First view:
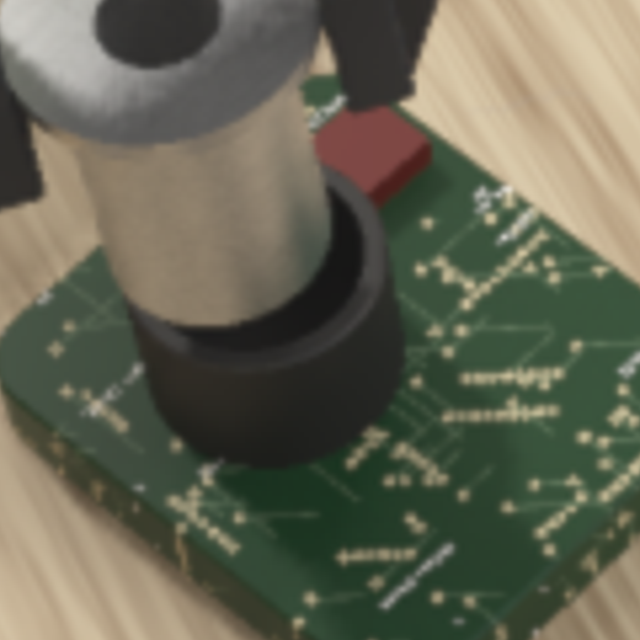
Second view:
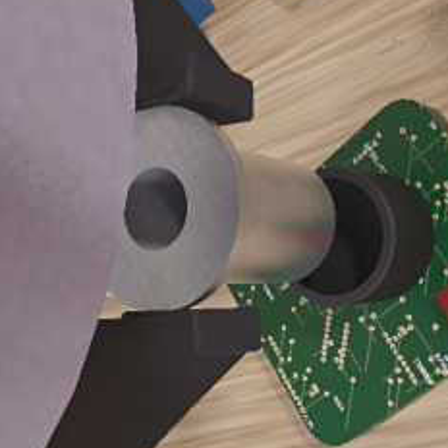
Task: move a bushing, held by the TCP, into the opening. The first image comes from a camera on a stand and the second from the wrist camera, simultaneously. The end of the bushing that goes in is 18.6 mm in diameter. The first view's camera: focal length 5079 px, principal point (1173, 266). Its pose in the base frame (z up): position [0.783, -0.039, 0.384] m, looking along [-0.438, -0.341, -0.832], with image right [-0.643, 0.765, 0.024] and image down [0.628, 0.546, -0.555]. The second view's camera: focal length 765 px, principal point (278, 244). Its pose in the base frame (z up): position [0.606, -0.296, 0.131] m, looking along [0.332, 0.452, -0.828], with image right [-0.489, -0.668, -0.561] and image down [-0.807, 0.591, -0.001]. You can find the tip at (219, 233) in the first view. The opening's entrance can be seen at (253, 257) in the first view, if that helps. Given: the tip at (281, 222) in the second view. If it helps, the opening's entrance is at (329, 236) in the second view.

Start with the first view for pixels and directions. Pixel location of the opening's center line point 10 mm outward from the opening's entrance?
(238, 190)
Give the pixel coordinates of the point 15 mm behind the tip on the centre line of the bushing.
(188, 125)
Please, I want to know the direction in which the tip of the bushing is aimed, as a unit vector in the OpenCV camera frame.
[0.01, 0.58, 0.82]
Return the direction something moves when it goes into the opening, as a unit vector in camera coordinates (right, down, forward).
[-0.02, 0.55, 0.83]
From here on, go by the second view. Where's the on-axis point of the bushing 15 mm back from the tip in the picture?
(223, 216)
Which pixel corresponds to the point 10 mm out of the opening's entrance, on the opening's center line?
(296, 236)
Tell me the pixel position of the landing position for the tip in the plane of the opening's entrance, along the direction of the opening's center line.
(312, 223)
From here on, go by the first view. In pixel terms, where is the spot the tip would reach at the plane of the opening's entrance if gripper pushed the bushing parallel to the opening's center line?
(233, 293)
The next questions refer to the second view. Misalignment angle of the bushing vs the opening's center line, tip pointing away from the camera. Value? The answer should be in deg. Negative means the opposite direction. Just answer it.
2
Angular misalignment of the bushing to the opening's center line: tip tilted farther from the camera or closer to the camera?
Farther
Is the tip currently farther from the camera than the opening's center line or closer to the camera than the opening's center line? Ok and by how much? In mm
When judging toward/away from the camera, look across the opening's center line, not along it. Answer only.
3 mm farther
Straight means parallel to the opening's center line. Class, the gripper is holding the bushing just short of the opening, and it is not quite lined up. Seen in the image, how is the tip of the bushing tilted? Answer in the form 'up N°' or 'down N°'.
down 2°
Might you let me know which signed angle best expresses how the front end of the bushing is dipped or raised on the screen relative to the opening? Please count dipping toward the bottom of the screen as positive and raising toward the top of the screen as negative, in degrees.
+2°
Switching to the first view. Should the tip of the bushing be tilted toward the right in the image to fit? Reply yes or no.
no
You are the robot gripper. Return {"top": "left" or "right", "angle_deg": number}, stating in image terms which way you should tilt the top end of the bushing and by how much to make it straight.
{"top": "right", "angle_deg": 2}
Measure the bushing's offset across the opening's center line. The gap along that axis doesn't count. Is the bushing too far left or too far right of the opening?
left
